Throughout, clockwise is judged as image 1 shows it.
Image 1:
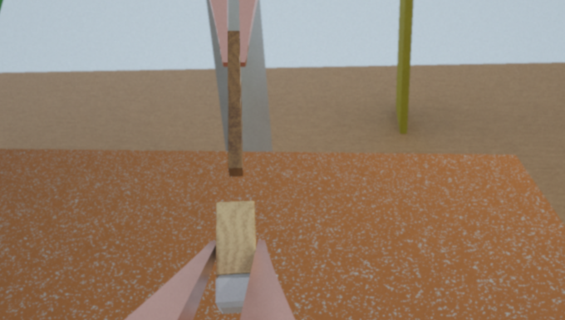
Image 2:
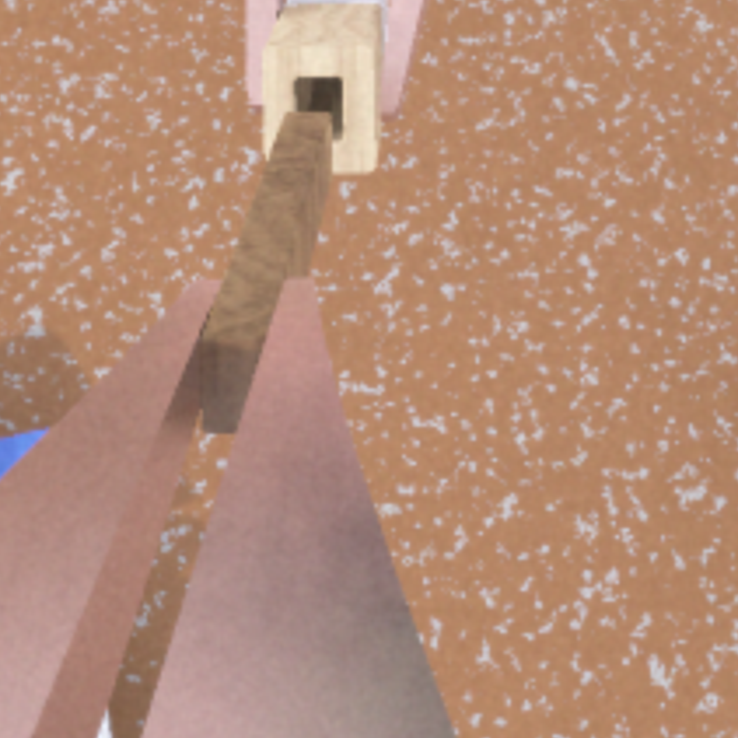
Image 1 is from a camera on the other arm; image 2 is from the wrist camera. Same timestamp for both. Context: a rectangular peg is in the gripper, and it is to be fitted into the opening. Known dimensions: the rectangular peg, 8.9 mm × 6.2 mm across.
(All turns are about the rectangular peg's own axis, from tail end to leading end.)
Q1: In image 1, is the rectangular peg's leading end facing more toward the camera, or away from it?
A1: Toward
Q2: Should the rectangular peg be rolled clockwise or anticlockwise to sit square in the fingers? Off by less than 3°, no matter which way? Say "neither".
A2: neither
